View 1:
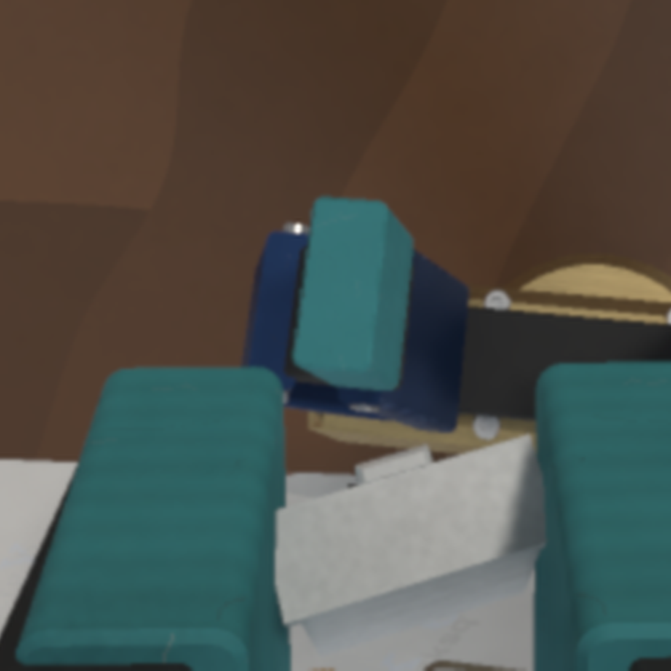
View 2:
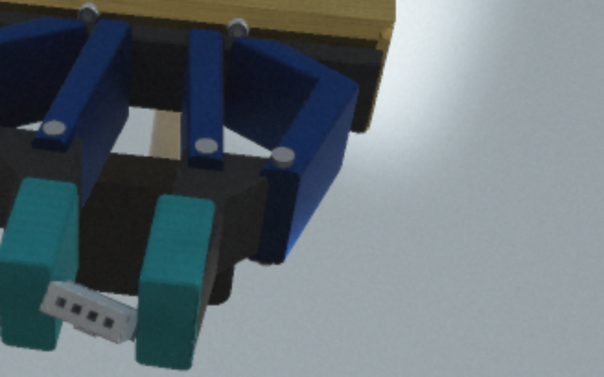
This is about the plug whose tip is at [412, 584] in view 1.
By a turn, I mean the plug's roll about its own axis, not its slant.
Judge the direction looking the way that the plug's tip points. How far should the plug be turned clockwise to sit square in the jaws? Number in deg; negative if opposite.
+15.3
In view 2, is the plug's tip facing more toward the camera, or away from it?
Toward
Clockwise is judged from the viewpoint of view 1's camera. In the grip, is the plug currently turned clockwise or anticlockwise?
Anticlockwise
